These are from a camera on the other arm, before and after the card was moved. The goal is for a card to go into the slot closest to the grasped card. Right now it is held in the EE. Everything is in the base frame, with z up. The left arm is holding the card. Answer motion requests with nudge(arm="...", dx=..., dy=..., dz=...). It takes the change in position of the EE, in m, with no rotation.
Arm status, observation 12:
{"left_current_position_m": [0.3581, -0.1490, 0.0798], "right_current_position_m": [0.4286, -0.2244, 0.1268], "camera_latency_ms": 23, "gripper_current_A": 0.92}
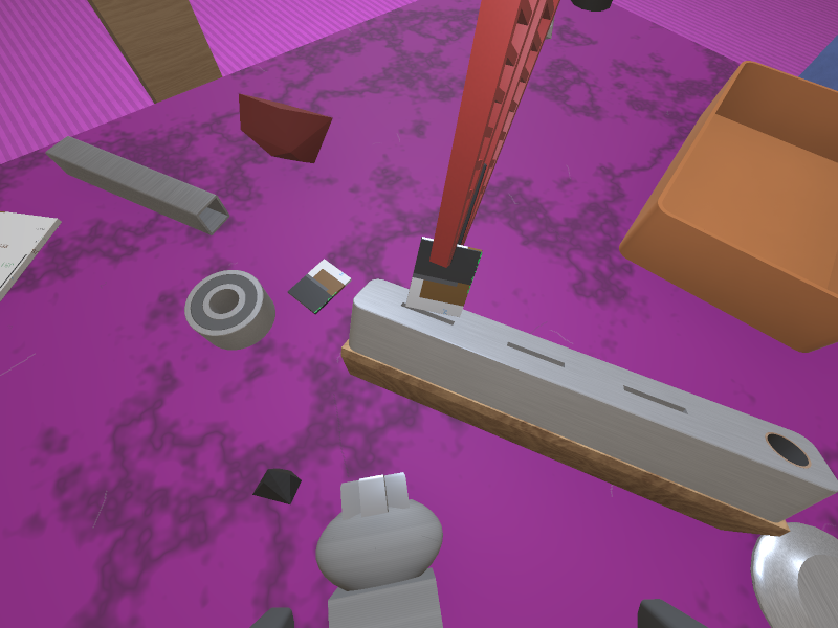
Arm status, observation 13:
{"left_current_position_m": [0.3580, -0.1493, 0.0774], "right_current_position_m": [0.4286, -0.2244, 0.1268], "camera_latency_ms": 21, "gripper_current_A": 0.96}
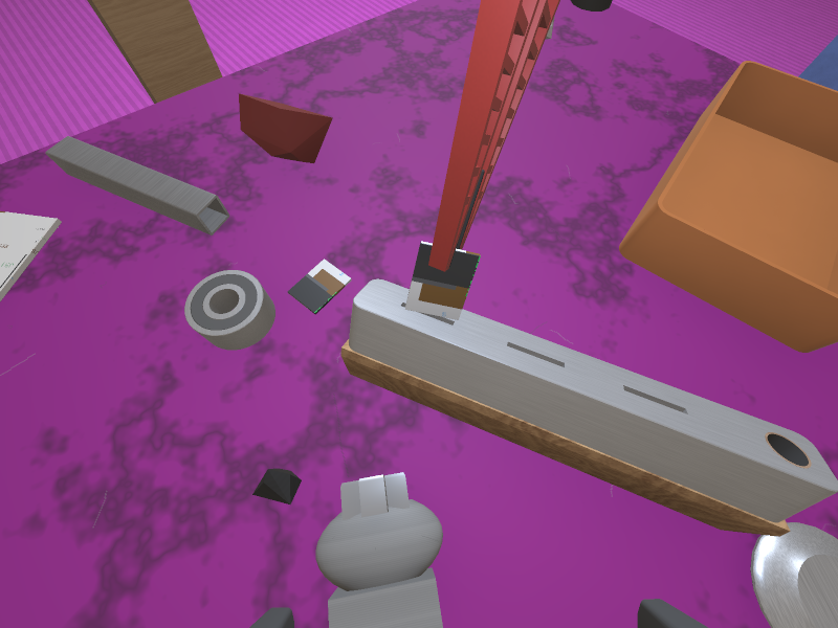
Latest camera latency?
21 ms
